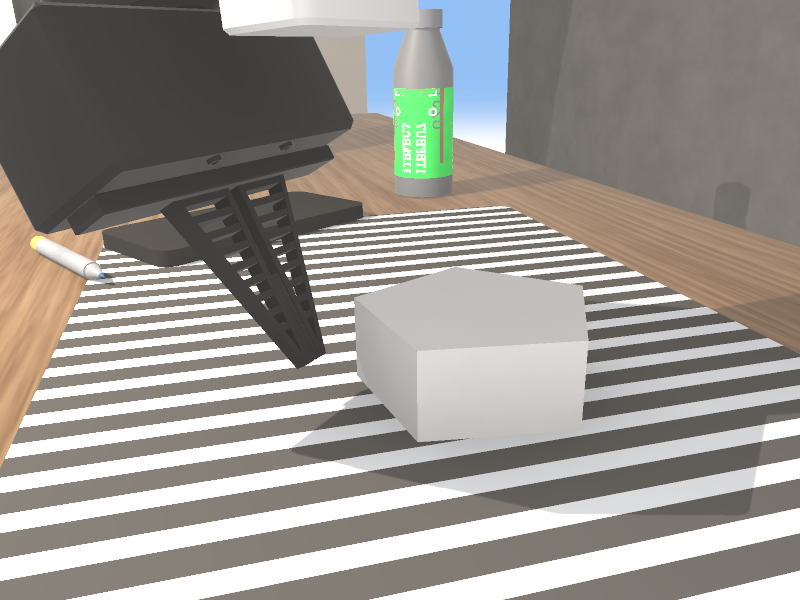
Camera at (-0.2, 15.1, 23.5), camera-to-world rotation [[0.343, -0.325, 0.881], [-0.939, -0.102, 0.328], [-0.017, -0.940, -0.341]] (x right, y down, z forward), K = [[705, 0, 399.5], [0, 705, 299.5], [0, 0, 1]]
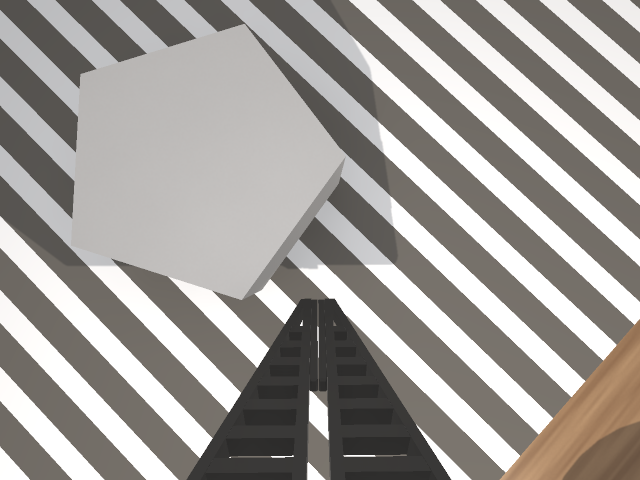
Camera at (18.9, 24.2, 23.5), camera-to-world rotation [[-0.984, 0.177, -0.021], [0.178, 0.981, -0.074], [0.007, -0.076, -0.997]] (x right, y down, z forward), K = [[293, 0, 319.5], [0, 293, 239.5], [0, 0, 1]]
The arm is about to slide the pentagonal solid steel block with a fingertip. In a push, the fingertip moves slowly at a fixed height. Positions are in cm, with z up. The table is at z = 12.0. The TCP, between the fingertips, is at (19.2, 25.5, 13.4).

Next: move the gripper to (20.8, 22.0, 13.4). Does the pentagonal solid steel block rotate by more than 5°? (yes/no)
no

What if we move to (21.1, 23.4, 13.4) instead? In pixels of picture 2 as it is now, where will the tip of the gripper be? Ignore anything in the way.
(252, 253)
